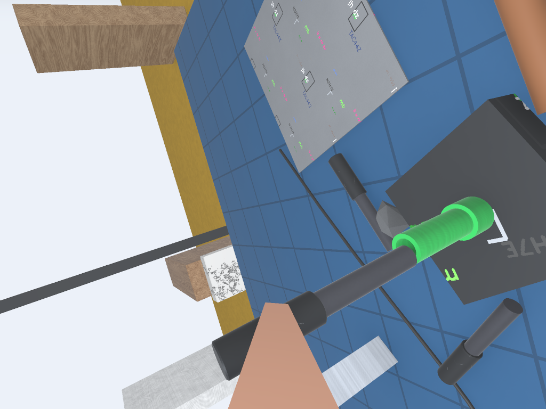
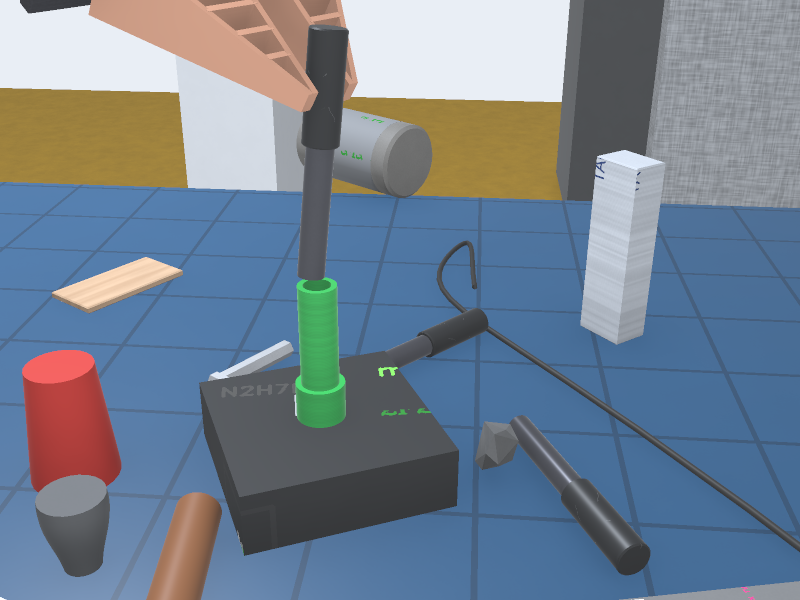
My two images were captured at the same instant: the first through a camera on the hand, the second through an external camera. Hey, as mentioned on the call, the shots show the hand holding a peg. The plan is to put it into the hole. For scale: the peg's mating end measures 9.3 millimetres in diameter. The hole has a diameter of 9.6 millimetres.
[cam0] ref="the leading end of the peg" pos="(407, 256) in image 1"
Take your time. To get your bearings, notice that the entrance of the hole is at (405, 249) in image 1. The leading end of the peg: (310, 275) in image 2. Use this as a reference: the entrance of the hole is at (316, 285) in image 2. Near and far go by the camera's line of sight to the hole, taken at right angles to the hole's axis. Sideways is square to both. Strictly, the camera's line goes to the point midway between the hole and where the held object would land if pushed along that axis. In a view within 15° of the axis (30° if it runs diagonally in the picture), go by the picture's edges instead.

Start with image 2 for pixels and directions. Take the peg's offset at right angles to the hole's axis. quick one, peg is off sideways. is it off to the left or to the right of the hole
to the left
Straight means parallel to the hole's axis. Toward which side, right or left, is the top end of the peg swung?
right
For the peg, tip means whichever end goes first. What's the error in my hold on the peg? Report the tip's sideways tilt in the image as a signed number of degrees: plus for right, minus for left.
-6°
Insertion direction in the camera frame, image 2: [-0.01, 0.90, 0.43]
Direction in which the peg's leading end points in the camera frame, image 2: [-0.10, 0.92, 0.38]
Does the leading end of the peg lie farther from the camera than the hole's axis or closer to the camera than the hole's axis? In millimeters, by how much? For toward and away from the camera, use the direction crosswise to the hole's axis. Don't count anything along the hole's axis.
2.1 mm farther
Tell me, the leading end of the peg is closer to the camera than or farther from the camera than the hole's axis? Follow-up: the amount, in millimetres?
2.1 mm farther
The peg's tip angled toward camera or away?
toward
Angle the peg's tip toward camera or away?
away
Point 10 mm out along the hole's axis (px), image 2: (315, 257)
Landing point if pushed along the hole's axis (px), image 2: (311, 282)
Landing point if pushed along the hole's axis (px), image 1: (411, 253)
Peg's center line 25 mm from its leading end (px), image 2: (316, 203)
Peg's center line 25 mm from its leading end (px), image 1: (359, 283)
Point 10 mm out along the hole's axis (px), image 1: (389, 258)
